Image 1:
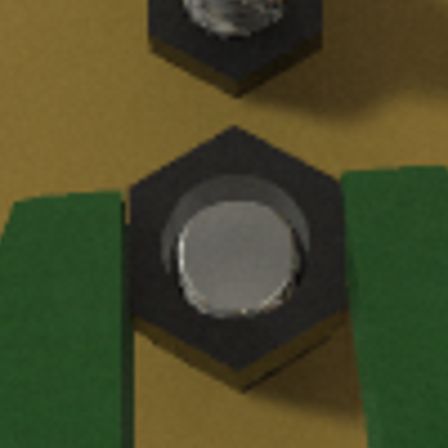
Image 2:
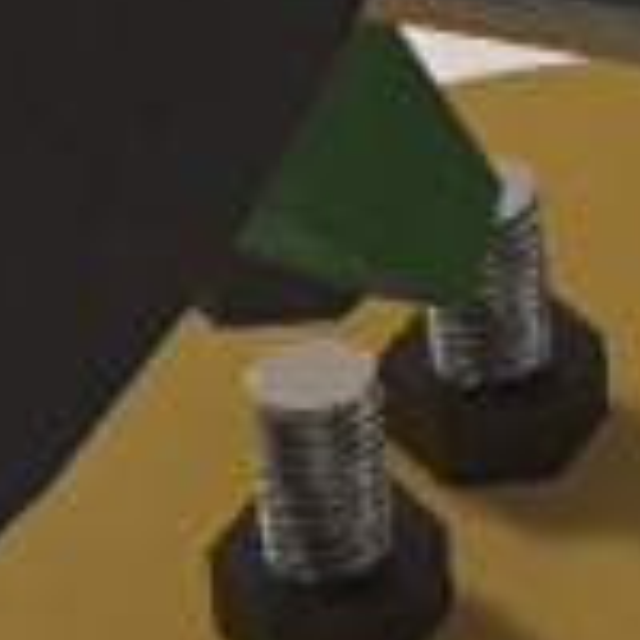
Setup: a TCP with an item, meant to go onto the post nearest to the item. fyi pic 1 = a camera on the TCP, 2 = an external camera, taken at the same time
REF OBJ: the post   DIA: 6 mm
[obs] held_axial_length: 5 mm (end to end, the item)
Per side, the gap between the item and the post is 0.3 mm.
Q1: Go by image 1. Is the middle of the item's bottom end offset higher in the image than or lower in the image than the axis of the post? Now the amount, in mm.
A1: 1.8 mm lower
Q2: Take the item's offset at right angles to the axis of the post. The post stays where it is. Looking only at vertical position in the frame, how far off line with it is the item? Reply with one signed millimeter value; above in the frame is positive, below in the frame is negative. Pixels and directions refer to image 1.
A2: -1.8 mm
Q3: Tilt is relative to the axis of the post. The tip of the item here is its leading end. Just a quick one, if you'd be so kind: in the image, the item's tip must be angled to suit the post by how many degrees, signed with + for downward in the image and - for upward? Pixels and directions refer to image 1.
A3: -4°
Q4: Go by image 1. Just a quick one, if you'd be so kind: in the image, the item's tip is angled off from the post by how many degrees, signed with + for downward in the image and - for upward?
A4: +4°
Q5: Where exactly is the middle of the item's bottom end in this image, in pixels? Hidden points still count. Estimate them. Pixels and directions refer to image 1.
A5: [238, 269]
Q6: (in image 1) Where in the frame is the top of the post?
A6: [237, 252]
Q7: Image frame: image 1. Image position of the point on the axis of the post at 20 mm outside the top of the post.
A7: [232, 181]
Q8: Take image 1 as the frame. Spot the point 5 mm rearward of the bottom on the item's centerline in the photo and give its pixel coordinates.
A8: [236, 246]
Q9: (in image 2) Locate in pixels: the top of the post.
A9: [311, 374]
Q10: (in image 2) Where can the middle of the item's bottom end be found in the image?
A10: [281, 273]
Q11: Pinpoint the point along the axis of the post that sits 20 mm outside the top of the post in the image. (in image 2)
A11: [274, 2]
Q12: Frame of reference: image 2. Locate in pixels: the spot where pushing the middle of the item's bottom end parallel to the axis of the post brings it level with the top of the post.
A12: [293, 396]
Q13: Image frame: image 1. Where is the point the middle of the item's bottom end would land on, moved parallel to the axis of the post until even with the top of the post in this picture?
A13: [239, 289]
